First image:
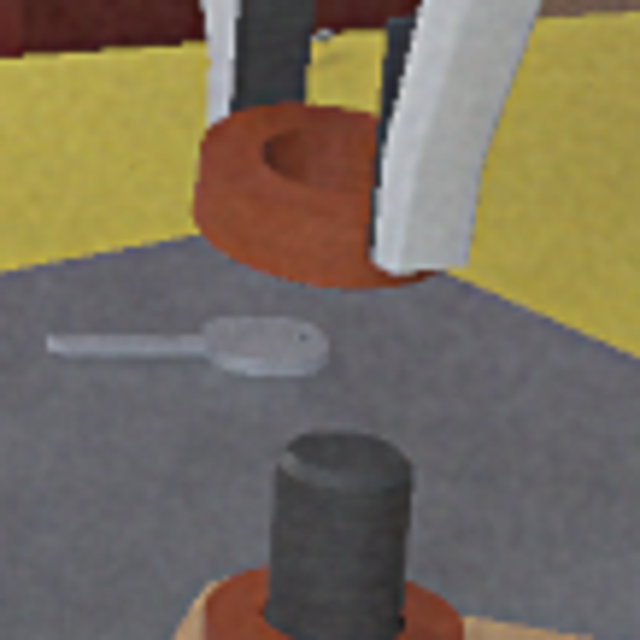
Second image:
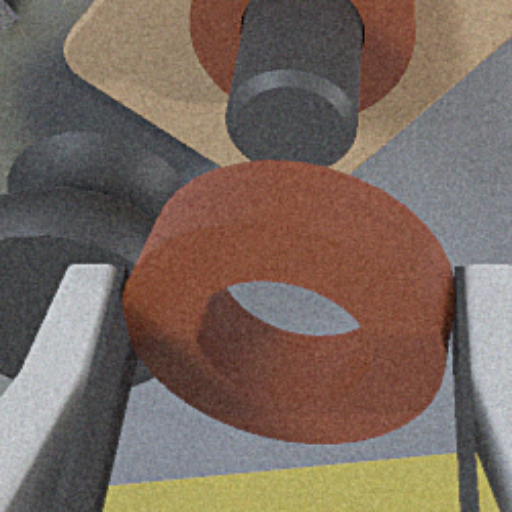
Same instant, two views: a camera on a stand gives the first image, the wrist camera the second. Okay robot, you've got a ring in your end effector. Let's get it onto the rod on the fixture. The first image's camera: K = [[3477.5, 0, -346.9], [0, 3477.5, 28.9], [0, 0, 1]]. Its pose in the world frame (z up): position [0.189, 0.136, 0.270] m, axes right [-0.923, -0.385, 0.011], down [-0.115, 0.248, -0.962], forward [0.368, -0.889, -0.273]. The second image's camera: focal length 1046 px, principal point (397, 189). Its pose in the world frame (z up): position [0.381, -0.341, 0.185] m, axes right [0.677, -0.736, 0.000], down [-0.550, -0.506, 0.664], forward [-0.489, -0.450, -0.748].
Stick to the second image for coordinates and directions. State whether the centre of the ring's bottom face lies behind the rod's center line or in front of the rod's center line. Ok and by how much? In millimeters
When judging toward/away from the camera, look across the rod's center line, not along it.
5 mm in front
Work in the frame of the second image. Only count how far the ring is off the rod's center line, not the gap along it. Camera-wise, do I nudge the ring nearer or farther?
farther
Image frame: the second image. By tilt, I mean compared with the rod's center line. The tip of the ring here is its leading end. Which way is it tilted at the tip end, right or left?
right
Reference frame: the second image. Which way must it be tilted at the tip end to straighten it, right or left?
left
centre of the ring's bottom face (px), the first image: (323, 227)
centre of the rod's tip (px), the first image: (345, 451)
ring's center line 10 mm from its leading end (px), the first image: (332, 172)
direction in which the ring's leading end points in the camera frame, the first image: [-0.05, 0.91, 0.41]
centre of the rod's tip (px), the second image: (290, 131)
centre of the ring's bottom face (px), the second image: (302, 278)
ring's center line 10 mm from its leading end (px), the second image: (286, 332)
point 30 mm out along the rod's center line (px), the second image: (275, 257)
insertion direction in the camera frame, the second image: [0.00, -0.66, 0.75]
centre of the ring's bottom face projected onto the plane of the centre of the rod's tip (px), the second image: (318, 112)
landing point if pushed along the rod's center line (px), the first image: (309, 444)
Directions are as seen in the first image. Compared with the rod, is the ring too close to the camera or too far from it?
Too far
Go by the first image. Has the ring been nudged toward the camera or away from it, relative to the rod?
Away from it
